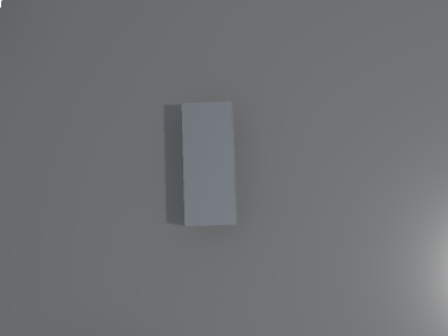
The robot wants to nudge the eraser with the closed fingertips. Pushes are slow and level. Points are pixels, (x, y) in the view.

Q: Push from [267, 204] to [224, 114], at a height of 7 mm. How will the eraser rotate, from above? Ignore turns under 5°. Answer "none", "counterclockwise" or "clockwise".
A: counterclockwise
